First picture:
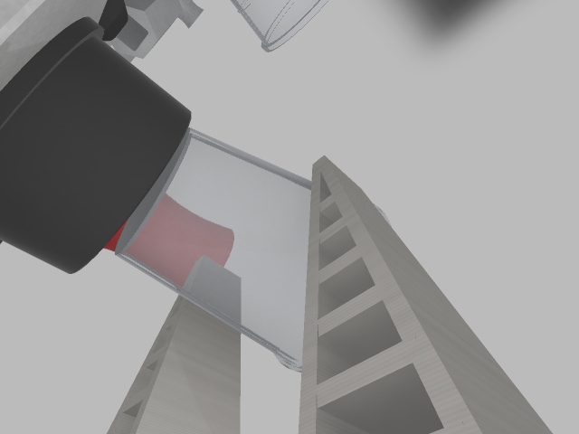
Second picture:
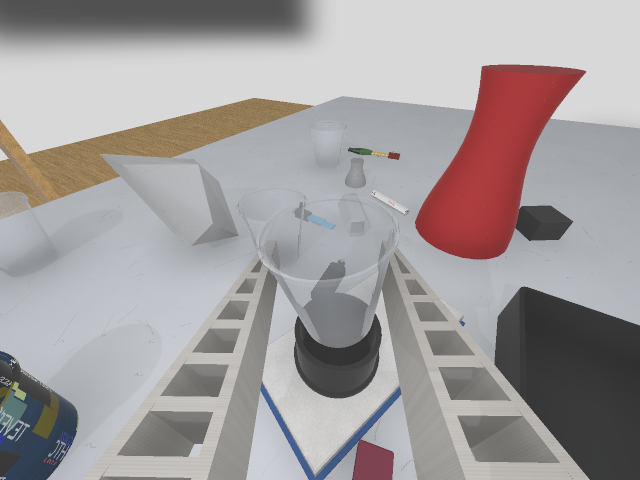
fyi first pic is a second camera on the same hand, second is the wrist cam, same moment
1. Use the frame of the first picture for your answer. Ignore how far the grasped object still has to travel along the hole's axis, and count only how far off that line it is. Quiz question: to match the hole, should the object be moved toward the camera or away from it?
Toward it
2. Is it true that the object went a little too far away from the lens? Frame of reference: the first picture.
Yes
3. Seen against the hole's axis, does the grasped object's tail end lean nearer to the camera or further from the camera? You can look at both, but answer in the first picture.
nearer
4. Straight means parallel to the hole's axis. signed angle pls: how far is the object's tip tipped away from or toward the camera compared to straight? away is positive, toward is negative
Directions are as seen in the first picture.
+4°
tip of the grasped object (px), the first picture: (152, 189)
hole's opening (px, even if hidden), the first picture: (131, 187)
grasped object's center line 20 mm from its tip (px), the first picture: (223, 226)
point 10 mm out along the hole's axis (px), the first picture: (168, 212)
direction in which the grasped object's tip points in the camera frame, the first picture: [-0.78, -0.47, -0.41]
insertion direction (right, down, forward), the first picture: [-0.70, -0.55, -0.45]
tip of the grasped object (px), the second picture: (338, 315)
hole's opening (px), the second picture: (337, 326)
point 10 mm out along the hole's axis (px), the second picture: (338, 315)
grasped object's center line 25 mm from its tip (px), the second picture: (333, 282)
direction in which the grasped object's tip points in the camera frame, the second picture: [0.13, 0.78, 0.62]
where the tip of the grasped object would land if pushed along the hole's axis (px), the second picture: (337, 319)
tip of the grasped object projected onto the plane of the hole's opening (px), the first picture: (136, 178)
